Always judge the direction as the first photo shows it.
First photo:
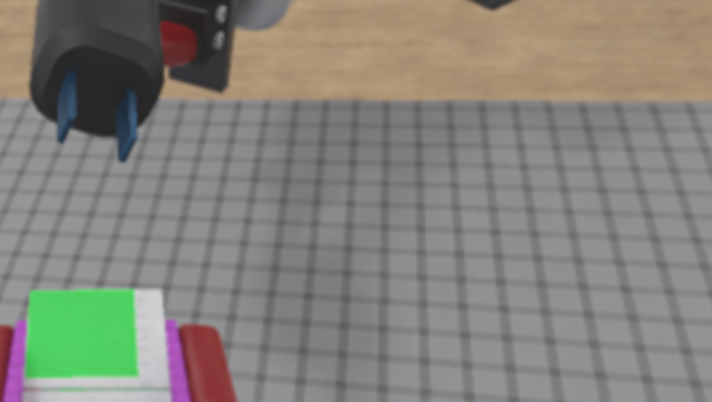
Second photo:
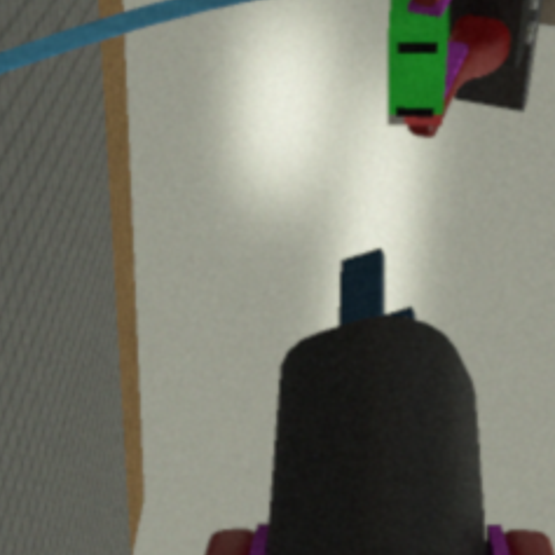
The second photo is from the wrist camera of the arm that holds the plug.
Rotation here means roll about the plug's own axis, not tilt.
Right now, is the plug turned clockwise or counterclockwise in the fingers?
clockwise
